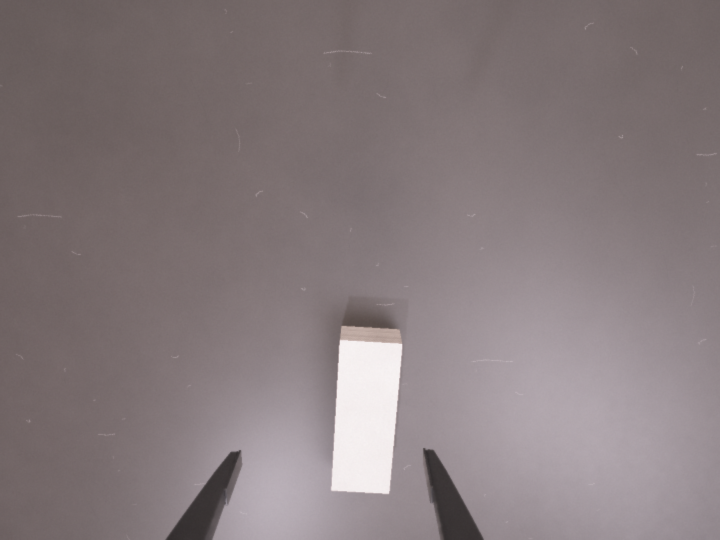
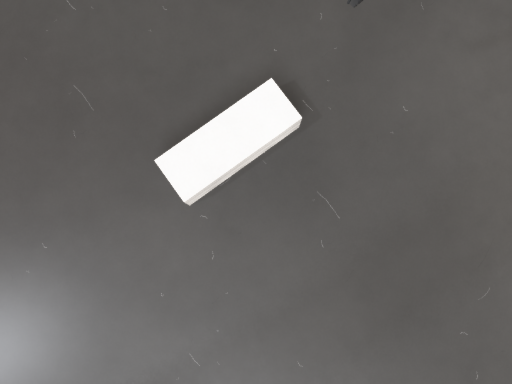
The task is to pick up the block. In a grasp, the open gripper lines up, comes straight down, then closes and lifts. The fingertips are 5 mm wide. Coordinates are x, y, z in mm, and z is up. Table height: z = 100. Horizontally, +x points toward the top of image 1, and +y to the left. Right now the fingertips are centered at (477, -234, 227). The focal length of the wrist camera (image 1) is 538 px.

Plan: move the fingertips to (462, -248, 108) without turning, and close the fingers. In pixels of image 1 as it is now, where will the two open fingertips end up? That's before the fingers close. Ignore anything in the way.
(319, 346) and (423, 345)

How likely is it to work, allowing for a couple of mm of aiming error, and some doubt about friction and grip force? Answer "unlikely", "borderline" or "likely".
likely
